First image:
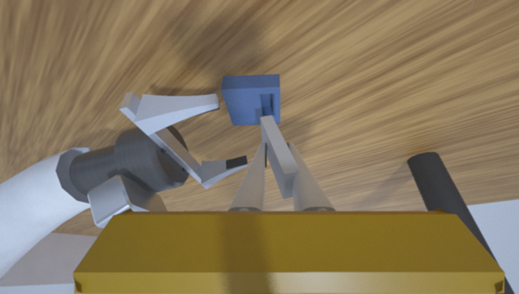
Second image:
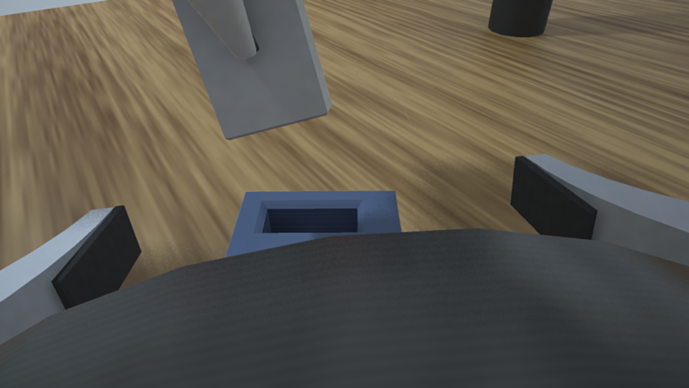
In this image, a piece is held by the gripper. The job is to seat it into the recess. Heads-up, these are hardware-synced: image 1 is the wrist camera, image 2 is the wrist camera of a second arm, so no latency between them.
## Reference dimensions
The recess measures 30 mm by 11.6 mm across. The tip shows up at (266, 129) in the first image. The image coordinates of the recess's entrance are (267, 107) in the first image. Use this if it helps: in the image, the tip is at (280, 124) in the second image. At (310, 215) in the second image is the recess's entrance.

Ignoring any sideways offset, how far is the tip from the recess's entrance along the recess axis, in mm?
33.0 mm
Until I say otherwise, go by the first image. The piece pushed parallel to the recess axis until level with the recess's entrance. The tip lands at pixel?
(266, 102)
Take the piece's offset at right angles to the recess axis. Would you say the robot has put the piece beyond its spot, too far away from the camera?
No
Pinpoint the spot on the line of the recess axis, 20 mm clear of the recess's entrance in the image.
(267, 122)
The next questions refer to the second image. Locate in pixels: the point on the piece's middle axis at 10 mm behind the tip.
(268, 87)
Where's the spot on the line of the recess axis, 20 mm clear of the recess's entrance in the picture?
(306, 163)
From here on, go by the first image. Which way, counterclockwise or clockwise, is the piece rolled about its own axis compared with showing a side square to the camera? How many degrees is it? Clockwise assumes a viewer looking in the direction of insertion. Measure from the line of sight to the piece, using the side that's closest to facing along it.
16° clockwise
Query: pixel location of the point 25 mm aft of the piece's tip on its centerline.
(274, 147)
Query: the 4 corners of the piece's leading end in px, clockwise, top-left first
(260, 117), (270, 115), (271, 140), (262, 142)
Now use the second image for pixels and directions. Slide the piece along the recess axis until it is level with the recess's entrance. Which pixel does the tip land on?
(291, 215)
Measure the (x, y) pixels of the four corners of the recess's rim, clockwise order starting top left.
(266, 204), (357, 203), (358, 227), (260, 228)
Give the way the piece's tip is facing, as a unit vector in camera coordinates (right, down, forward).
[0.26, 0.90, 0.35]
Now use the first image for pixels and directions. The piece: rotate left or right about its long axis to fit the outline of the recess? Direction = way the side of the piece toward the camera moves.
left
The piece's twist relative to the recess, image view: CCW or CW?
CW
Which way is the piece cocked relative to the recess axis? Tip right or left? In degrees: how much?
15° left
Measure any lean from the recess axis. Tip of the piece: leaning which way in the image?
Left
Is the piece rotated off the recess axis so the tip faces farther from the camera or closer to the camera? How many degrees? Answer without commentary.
16° farther
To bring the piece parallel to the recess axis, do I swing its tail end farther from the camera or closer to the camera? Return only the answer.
farther
